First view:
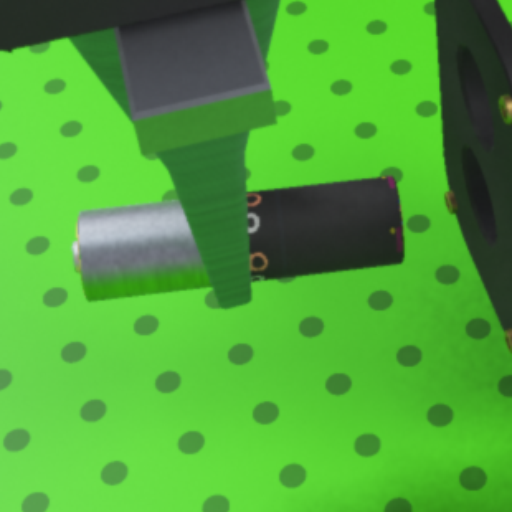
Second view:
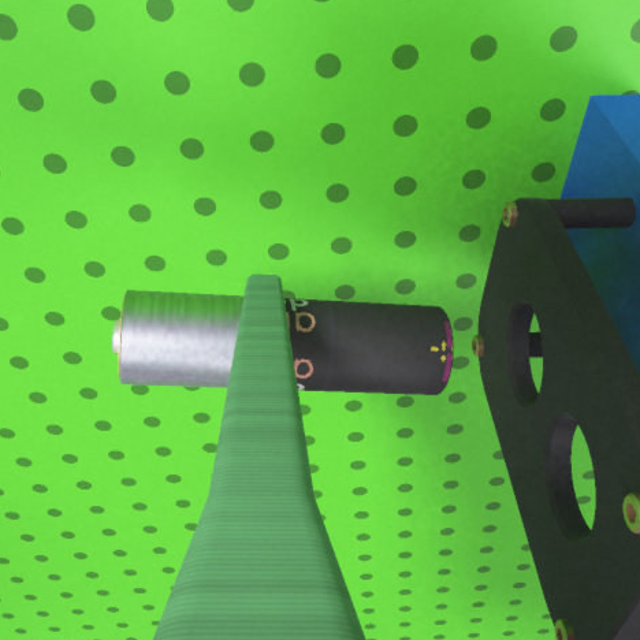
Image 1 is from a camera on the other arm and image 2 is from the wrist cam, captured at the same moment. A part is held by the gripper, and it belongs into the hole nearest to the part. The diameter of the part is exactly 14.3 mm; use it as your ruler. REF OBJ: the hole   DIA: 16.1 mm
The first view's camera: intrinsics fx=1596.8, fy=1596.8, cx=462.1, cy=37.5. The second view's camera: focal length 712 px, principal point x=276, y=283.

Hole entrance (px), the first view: x=478, y=195
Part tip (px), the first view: x=398, y=219
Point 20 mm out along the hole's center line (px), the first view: x=360, y=228
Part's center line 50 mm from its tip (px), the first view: x=82, y=256
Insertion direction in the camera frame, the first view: [0.95, -0.24, 0.21]
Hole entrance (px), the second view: x=523, y=353
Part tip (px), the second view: x=438, y=350
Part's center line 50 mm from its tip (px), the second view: x=122, y=336
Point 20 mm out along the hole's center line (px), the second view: x=398, y=355
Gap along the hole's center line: 13.6 mm
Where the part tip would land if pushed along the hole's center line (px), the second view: x=522, y=349
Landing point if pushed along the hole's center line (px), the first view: x=478, y=197

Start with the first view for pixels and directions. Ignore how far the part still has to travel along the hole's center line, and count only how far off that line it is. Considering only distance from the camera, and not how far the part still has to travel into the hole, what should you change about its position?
Move it closer to the camera

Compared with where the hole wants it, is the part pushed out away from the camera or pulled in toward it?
Pushed out

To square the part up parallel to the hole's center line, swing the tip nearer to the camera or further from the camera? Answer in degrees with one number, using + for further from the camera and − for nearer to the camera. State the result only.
+3

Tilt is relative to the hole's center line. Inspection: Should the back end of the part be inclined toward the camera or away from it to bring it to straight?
The back end should be inclined 3° toward the camera.

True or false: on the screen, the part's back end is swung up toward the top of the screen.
True
